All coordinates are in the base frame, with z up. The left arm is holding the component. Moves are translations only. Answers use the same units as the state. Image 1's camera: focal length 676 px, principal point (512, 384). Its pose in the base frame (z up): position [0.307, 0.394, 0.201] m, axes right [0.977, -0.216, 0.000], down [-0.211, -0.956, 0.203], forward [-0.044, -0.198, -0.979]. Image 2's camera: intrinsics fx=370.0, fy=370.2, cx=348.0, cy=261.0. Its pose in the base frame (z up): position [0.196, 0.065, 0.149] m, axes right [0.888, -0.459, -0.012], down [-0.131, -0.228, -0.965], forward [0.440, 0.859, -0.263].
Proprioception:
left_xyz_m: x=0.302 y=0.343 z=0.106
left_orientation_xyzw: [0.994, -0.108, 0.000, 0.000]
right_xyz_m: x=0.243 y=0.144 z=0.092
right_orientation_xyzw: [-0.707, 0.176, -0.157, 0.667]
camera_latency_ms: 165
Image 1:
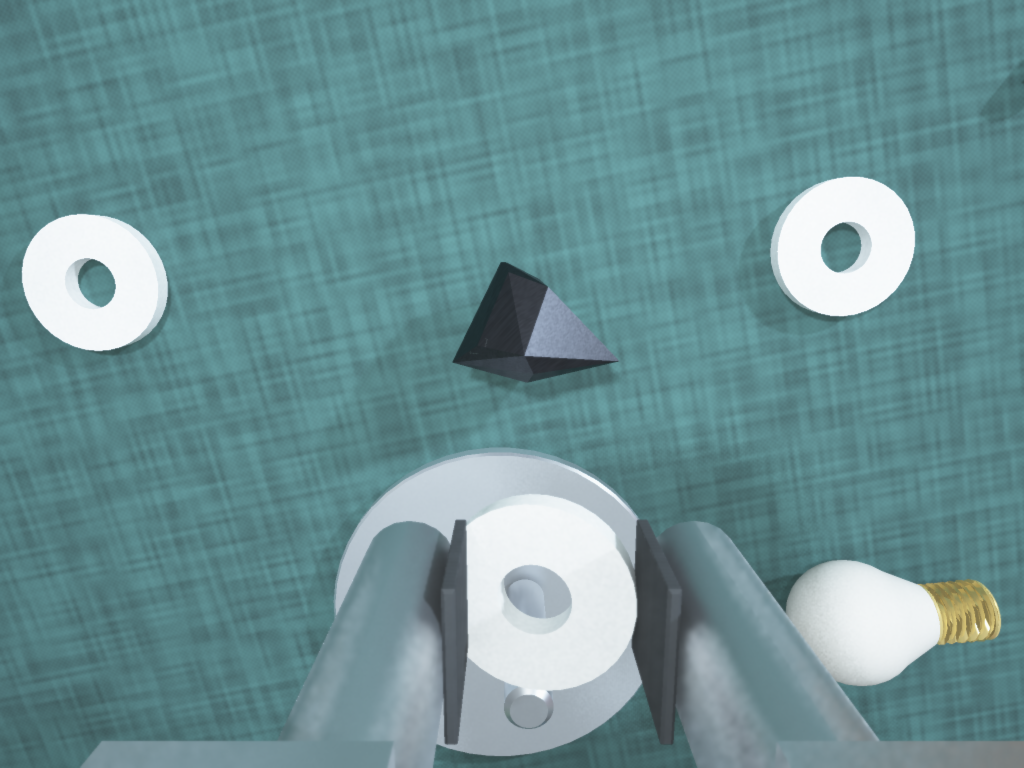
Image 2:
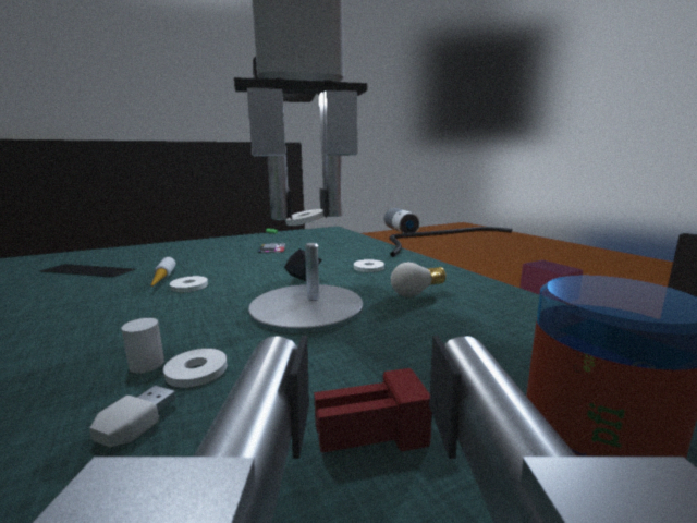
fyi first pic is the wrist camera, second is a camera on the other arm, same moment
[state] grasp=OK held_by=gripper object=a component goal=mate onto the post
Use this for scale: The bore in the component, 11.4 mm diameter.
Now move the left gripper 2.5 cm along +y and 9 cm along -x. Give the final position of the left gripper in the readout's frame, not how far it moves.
x=0.212 y=0.368 z=0.106
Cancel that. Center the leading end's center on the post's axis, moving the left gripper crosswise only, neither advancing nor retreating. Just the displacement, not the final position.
x=-0.008 y=-0.031 z=0.000
